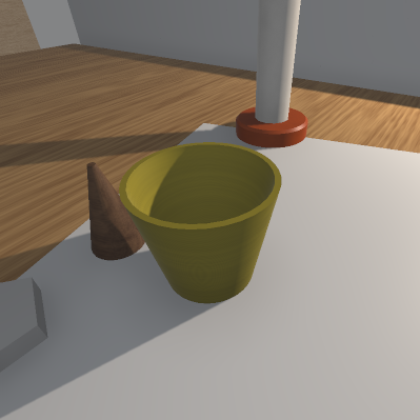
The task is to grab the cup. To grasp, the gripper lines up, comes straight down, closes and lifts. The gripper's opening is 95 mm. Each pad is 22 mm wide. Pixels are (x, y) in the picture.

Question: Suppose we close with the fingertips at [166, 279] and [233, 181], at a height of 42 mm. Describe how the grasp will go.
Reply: It's held firmly, and lifts cleanly.
